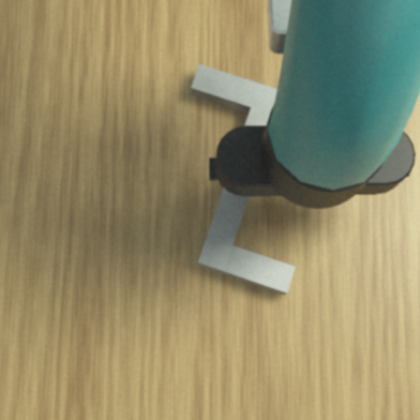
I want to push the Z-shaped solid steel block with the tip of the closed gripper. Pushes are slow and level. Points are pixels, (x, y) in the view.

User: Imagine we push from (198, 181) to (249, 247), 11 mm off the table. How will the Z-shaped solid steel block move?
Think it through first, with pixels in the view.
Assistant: In the view, it goes mostly down.
The center of mass is at (241, 177).
The push's line passes left of the center of mass.
Pushing down, left of the center of mass, turns it counterclockwise.
Answer: It slides, and turns counterclockwise by about 20° (seen from above).
